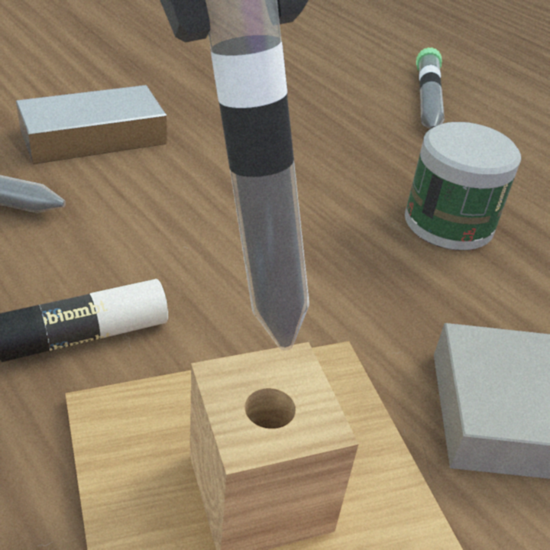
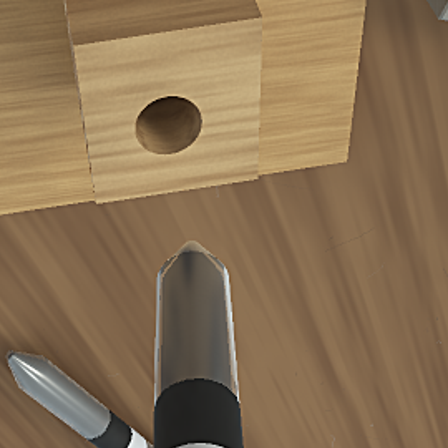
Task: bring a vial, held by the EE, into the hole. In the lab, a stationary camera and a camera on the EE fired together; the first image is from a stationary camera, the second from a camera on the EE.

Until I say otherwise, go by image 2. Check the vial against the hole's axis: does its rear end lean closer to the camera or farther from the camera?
Closer
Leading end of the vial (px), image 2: [191, 248]
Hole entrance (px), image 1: [270, 408]
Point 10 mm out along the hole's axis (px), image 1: [273, 385]
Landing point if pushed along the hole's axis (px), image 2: [166, 150]

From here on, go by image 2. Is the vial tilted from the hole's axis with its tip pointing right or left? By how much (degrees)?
6 degrees right

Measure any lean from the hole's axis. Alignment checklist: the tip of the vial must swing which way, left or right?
left
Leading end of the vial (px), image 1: [285, 346]
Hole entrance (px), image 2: [168, 126]

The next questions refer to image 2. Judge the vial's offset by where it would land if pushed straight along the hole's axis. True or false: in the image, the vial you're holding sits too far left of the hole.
True

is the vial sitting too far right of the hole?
no
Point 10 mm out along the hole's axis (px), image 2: [176, 154]

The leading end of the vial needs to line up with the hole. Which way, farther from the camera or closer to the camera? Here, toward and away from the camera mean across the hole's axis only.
Closer
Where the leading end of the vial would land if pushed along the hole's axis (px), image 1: [274, 425]
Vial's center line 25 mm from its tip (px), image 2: [194, 321]

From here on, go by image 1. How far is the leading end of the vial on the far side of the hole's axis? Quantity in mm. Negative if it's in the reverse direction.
-5.8
